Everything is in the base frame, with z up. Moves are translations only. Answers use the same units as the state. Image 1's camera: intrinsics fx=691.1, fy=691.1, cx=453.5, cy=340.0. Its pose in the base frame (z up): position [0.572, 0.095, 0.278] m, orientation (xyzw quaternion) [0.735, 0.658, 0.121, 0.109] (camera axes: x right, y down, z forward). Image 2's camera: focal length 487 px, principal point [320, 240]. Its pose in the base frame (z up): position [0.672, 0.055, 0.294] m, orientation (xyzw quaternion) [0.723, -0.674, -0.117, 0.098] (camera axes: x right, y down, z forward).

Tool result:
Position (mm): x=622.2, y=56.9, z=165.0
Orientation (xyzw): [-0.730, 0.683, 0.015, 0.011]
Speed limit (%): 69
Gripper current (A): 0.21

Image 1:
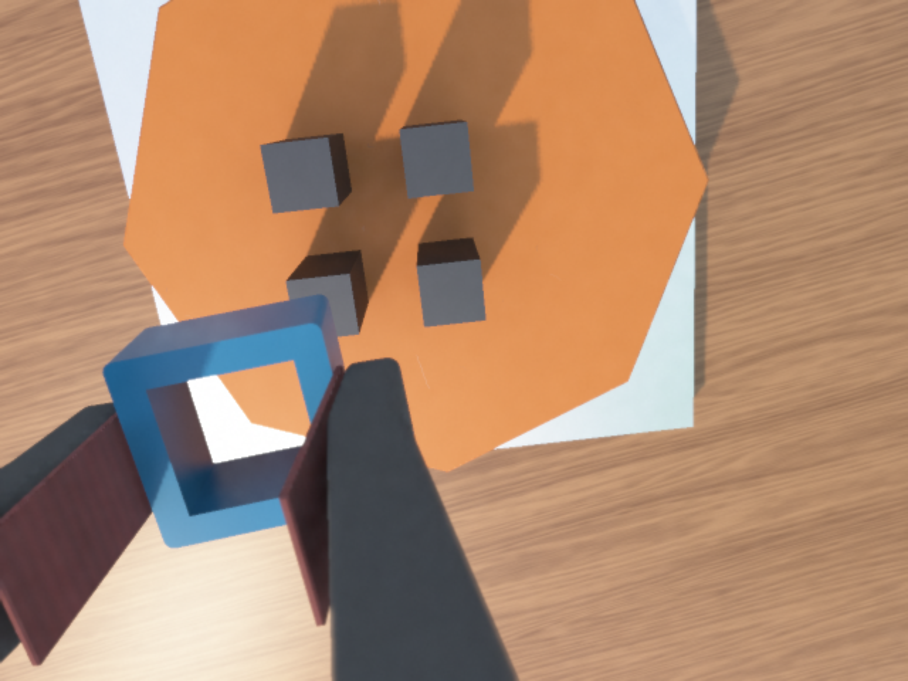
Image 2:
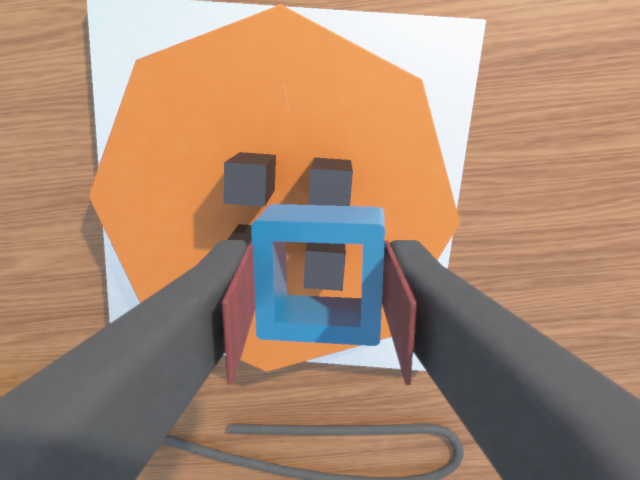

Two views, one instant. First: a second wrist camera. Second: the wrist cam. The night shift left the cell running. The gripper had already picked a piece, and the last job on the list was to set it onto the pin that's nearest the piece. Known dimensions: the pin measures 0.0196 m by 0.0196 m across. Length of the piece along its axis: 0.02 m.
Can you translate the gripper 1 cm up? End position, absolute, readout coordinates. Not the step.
x=622.2, y=56.9, z=175.0
